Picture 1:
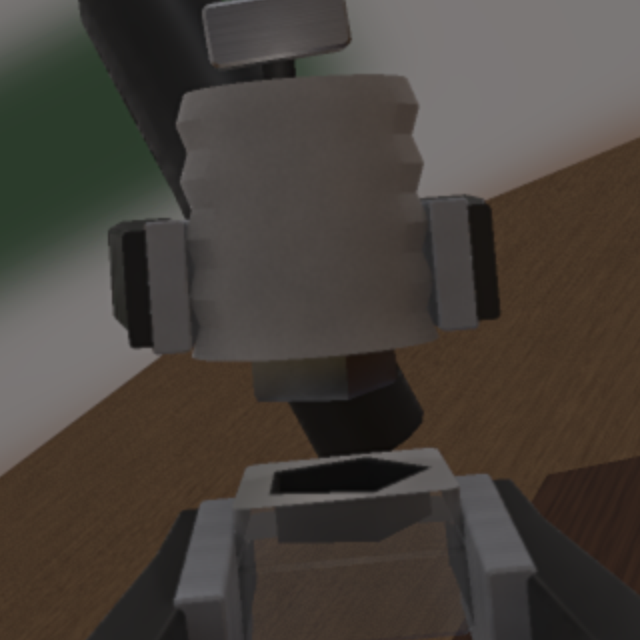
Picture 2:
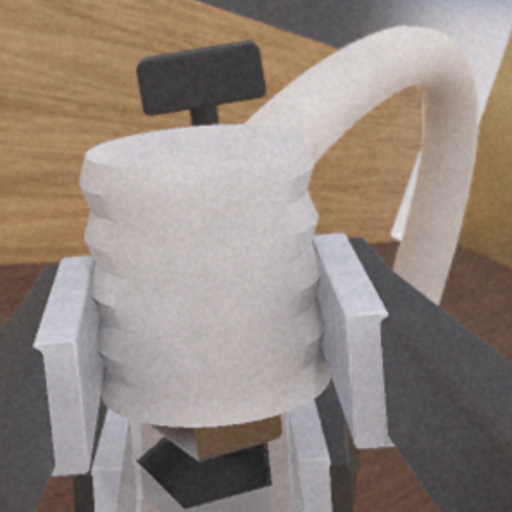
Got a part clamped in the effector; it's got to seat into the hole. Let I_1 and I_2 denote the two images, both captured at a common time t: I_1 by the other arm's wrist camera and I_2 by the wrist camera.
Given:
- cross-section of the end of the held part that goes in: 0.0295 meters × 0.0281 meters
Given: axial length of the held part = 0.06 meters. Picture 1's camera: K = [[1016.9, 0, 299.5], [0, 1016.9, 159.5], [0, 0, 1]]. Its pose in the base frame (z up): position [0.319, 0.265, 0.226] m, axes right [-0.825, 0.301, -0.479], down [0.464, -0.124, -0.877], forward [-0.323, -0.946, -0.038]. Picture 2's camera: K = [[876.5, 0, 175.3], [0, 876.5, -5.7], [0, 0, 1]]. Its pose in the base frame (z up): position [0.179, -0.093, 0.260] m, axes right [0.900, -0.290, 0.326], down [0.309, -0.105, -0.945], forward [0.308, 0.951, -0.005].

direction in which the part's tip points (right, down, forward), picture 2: [0.09, 0.99, 0.09]
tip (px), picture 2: [218, 419]
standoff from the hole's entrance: 15.1 mm
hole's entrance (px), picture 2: [209, 458]
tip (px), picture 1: [319, 389]
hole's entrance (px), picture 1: [343, 475]
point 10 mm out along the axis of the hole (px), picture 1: [338, 421]
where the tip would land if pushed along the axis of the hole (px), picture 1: [327, 467]

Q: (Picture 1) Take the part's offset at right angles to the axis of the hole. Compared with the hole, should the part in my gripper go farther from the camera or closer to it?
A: It should go closer to the camera.

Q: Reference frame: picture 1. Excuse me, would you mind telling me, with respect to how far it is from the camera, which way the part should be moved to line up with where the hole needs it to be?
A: Nearer the camera
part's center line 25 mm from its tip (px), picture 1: [309, 261]

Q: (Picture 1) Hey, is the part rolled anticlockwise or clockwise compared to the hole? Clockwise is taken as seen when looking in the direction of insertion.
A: anticlockwise

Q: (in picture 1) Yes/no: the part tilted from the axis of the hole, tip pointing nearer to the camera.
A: no
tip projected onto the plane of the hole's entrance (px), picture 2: [223, 484]
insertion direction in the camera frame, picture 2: [0.07, 0.99, 0.13]

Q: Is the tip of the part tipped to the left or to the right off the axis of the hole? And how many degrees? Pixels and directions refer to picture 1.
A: left, 1°

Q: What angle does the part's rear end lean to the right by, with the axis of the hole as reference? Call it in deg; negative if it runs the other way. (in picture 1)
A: 1

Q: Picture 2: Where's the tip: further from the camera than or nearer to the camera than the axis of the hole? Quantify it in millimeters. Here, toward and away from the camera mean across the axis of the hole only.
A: nearer, 8.8 mm

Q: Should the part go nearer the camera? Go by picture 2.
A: No

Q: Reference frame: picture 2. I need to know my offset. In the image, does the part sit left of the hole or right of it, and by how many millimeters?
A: Right of it, 2.7 mm
